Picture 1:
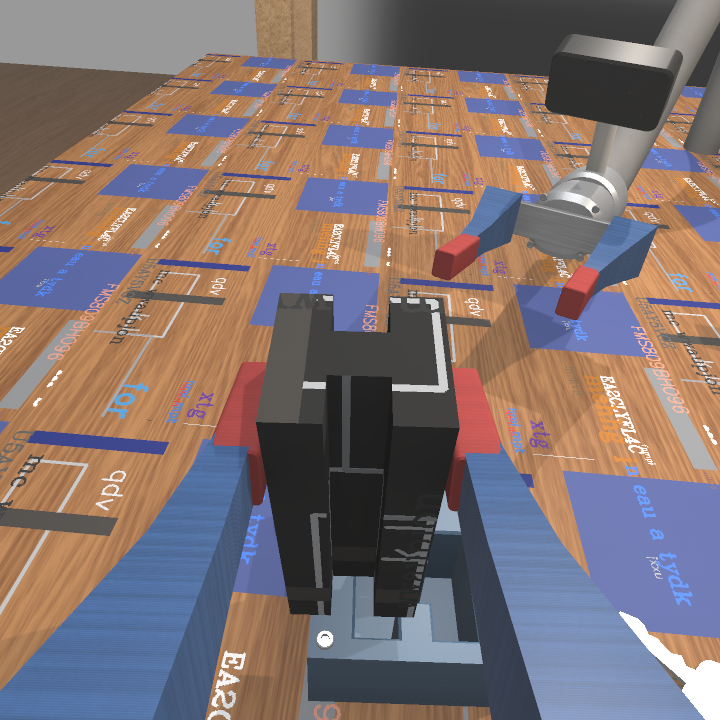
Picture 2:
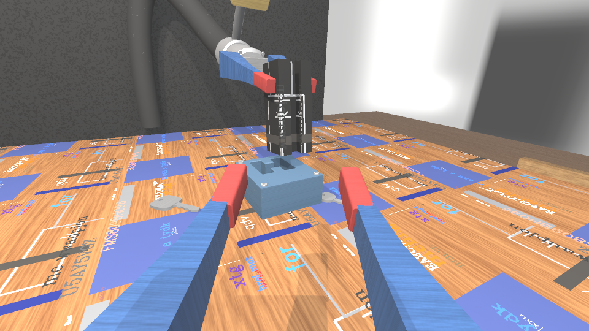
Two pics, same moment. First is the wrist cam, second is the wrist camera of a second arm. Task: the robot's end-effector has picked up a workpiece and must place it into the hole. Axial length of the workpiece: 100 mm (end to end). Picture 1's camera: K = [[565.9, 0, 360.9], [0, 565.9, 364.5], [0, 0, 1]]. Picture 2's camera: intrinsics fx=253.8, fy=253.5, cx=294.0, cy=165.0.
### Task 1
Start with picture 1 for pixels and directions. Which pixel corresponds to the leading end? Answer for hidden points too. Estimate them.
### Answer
(353, 556)
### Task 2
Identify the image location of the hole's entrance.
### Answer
(413, 580)
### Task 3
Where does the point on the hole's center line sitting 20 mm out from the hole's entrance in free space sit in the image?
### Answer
(419, 549)
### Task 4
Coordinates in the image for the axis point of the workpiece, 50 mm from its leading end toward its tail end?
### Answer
(356, 478)
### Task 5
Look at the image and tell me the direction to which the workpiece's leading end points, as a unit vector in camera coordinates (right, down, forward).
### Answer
[-0.02, 0.69, 0.72]
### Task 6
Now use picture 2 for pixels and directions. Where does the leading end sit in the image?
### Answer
(289, 151)
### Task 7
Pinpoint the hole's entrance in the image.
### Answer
(272, 164)
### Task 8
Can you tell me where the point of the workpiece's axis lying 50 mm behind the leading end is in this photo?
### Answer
(287, 108)
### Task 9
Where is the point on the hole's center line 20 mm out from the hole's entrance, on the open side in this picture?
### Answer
(272, 148)
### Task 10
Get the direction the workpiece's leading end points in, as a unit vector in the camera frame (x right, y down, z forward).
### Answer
[0.03, 0.97, 0.25]
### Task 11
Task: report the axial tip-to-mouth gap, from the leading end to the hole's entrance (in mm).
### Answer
13.5 mm
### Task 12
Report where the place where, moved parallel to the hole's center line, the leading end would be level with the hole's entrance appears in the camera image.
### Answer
(289, 161)
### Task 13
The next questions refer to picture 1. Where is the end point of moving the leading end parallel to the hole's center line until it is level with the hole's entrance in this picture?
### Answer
(352, 577)
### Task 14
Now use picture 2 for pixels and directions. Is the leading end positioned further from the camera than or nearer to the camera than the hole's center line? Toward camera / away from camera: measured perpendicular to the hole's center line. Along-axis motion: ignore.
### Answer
Further
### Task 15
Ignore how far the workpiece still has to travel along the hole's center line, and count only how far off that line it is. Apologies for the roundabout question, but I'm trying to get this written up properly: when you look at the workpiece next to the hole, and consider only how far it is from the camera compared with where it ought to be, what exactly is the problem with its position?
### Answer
It's too far from the camera
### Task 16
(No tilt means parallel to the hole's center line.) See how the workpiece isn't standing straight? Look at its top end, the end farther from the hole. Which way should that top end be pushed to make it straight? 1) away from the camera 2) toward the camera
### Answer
2
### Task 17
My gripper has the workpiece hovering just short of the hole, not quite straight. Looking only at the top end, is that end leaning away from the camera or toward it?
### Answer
Away from the camera.
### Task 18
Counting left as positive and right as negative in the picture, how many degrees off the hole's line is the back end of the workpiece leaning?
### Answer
2.0°
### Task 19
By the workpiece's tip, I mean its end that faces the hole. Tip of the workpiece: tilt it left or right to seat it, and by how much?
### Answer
Left by 2.0°
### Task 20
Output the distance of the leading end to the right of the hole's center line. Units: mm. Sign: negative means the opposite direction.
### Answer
20.0
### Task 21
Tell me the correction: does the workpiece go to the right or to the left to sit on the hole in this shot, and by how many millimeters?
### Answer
To the left, 20.0 millimeters
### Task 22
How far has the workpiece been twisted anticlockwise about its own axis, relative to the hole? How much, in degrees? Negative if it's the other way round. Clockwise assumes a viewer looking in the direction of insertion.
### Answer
0.0
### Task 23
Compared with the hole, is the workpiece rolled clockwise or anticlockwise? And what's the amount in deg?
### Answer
0.0°
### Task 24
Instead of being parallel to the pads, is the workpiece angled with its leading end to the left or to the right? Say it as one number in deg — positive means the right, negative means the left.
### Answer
0.0
